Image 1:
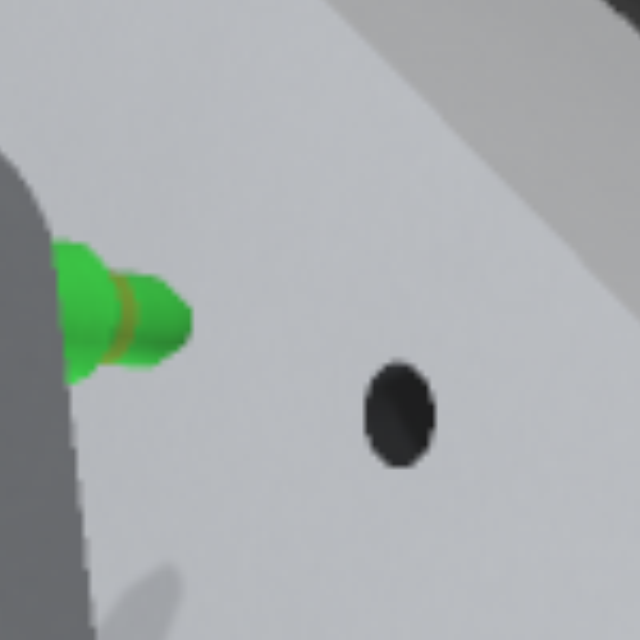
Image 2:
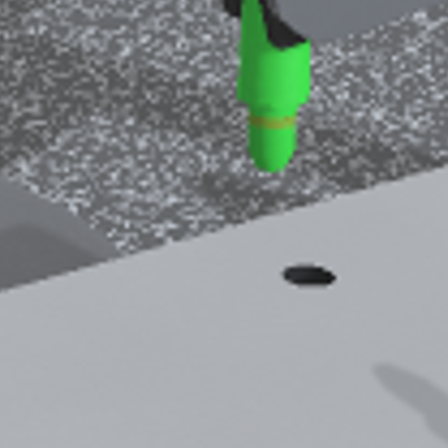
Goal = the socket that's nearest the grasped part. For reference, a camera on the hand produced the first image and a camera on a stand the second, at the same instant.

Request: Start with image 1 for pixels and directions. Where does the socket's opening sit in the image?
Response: (398, 415)
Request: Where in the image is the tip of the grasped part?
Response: (174, 324)
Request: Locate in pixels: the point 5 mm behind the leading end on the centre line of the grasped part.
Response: (85, 315)
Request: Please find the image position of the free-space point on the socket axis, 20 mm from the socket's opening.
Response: (22, 411)
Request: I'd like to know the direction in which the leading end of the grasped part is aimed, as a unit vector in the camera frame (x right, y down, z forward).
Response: [0.81, 0.11, 0.57]
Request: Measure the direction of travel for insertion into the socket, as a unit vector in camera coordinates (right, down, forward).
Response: [0.86, 0.06, 0.50]
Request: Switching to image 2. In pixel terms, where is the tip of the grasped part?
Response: (270, 167)
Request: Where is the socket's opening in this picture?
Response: (308, 276)
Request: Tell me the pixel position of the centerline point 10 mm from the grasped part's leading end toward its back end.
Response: (274, 50)
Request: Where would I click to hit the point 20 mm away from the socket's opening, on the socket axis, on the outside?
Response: (328, 55)
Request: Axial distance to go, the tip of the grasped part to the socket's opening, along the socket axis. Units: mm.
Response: 10 mm
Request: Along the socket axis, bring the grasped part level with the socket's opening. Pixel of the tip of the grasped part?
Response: (261, 281)
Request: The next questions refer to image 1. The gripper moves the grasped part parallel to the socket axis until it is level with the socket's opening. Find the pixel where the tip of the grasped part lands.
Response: (360, 329)
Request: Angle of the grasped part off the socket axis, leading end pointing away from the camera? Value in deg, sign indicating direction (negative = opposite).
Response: 5
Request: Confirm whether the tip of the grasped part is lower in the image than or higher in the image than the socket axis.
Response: Higher
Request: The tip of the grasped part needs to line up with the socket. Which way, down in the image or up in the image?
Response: Down
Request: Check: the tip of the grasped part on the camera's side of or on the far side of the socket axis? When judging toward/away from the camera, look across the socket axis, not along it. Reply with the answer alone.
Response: Far side
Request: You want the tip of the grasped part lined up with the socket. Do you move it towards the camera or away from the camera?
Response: Towards
